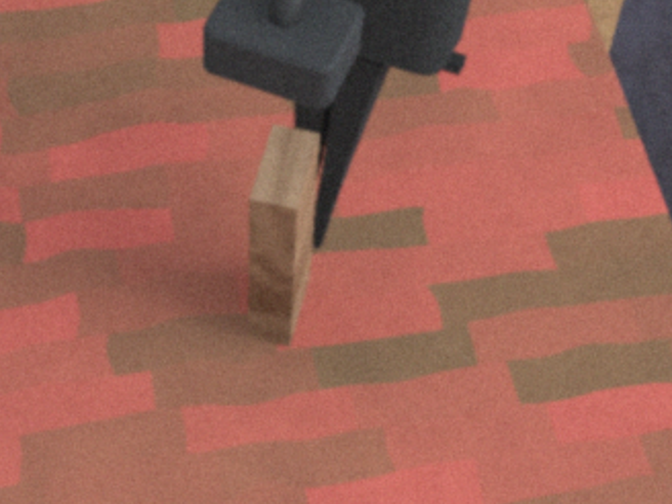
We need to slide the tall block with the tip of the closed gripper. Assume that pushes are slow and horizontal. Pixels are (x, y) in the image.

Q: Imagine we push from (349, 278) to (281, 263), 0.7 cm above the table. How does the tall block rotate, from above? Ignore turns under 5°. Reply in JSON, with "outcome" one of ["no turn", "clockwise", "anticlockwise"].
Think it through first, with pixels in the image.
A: In the image, it goes mostly left.
The center of mass is at (281, 240). Projected to the push's height, it's at (279, 298).
The push's line passes above the center of mass.
Pushing left, above the center of mass, turns it counterclockwise.
Answer: {"outcome": "anticlockwise"}
